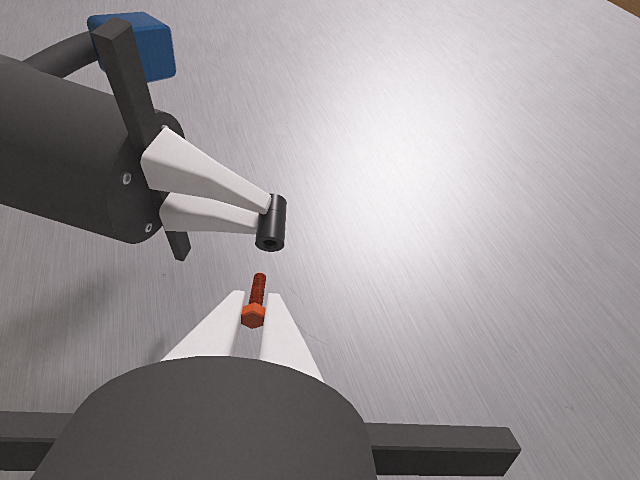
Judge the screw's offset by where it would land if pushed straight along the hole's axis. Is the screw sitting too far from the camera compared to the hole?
No
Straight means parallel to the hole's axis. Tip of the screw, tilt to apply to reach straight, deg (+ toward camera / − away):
25°
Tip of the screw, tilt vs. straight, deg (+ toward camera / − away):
-25°
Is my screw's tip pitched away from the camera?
Yes.
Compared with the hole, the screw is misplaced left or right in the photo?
Left
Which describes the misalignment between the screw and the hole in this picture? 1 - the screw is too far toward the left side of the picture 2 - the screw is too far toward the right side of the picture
1
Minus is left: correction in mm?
2.7 mm
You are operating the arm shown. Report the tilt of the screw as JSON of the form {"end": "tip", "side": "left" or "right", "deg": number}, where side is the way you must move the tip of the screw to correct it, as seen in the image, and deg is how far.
{"end": "tip", "side": "left", "deg": 2}
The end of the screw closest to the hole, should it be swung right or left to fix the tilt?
It should be swung left.
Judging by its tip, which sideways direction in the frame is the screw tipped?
Right
